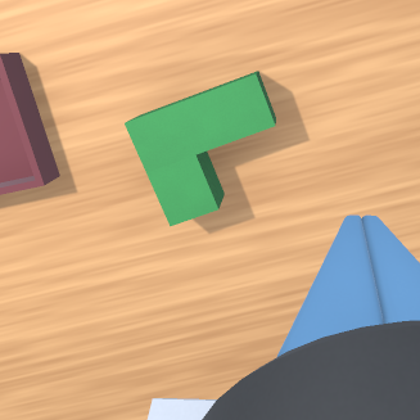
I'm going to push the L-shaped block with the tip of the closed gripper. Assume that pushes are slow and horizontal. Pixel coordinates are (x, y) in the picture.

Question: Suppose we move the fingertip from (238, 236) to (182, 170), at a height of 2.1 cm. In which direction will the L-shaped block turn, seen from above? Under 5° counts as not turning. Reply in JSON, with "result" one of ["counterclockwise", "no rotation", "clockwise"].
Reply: {"result": "clockwise"}
